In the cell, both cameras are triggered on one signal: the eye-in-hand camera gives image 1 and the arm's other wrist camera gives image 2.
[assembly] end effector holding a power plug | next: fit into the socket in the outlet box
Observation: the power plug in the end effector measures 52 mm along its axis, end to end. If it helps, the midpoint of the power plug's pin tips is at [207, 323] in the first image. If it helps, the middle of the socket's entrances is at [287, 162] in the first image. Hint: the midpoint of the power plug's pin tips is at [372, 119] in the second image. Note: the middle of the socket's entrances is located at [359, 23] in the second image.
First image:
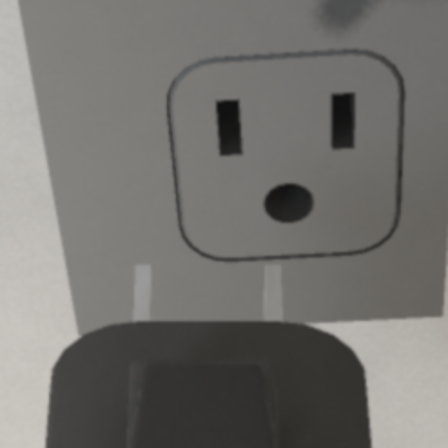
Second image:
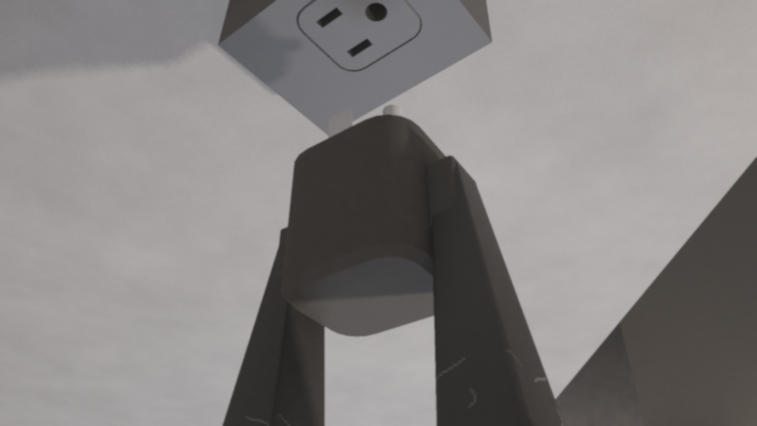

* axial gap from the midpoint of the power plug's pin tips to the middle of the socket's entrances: 28 mm
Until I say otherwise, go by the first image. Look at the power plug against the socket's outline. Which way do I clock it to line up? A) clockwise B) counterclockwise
B
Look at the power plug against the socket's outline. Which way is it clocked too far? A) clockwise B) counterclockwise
A
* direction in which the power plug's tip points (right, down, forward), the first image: [0.00, -0.79, 0.61]
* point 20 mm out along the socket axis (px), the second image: [356, 73]
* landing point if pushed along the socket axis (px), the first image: [207, 153]
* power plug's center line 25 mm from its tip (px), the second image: [372, 196]
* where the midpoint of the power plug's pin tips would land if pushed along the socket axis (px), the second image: [374, 48]
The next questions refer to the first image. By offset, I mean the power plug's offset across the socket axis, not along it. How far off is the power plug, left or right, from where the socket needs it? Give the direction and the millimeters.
9 mm left
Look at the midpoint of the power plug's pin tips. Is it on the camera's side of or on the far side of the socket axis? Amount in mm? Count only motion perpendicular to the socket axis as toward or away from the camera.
2 mm to the camera's side
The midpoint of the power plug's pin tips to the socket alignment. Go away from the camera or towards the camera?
away
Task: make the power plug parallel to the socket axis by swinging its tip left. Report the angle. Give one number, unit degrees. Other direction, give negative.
0
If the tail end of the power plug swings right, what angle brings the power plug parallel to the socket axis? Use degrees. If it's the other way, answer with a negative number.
0
